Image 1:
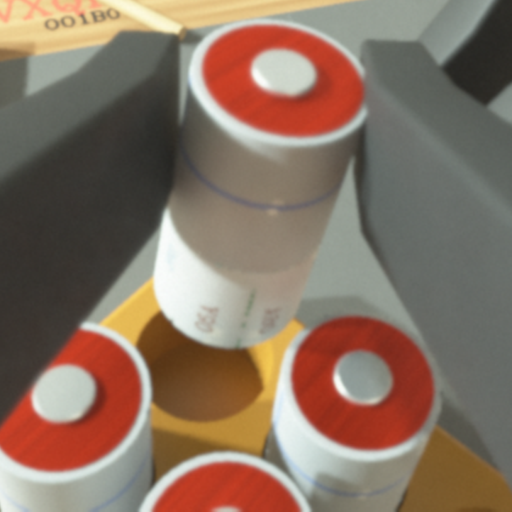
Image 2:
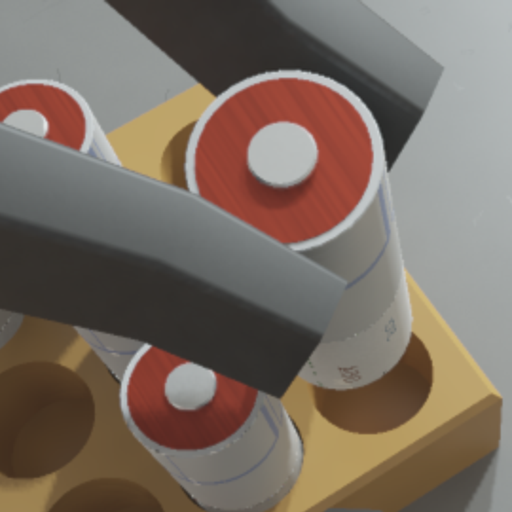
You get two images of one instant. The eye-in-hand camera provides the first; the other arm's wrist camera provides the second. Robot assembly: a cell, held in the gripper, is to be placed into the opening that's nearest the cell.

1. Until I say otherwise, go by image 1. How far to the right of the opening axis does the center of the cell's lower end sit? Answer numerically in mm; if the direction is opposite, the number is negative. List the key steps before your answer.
Tip at (228, 283), opening at (203, 355)
Gap along the axis ≈ 26.8 mm
Pushed straight in, it lands at (220, 360)
Its miss has a component of 17.4 px to the right
Scale that way ≈ 5.07 px/mm
Offset = 17.4 / 5.07 = 3.4 mm
Answer: 3.4
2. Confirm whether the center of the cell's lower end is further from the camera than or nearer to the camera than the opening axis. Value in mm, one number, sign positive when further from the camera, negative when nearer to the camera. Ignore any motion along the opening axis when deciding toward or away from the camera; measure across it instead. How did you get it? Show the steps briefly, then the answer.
Image 1: tip at (228, 283), opening at (203, 355)
Image 2: tip at (342, 323), opening at (369, 375)
Let g be the gap along the axis, d the offset away from image 1's camera, and s the offset to the right in image 1
s ≈ 3.4 mm
In image 1 it looks 12.4 mm out along the axis: 0.49 g + 0.87 d - 0.02 s = 12.4
In image 2 it looks 10.3 mm out along the axis: 0.47 g - 0.48 d - 0.74 s = 10.3
Solving: g = 26.6 mm, d = -0.7 mm
Answer: -0.7
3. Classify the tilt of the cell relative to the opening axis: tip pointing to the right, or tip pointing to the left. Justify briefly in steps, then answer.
Tip at (228, 283)
50 mm back along its center line: (283, 76)
If it were straight, that would be at (248, 80)
The difference has a component of 35.4 px to the right
At about 7.14 px/mm, that's 35.4 / 7.14 = 5.0 mm
Its rear end leans asin(5.0 / 50) = 6° that way, so its tip points to the left
Answer: left
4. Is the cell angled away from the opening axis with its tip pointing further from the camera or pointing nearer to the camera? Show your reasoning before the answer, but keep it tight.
Tip at (228, 283)
50 mm back along its center line: (283, 76)
If it were straight, that would be at (248, 80)
The difference has a component of 8.1 px further from the camera
At about 4.94 px/mm, that's 8.1 / 4.94 = 1.6 mm
Its rear end leans asin(1.6 / 50) = 2° that way, so its tip points nearer to the camera
Answer: nearer
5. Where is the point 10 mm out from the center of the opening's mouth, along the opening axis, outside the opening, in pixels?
(205, 329)
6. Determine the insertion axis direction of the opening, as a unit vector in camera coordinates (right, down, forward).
[-0.11, 0.71, 0.70]
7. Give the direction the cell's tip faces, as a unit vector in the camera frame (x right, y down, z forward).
[-0.21, 0.72, 0.66]
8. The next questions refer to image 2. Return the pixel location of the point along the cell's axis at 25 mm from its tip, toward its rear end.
(318, 255)
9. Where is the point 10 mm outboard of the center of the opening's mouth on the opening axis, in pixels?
(364, 352)
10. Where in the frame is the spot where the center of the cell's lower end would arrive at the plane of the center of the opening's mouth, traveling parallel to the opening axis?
(361, 388)
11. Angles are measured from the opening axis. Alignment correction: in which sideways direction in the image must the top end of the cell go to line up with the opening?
Right
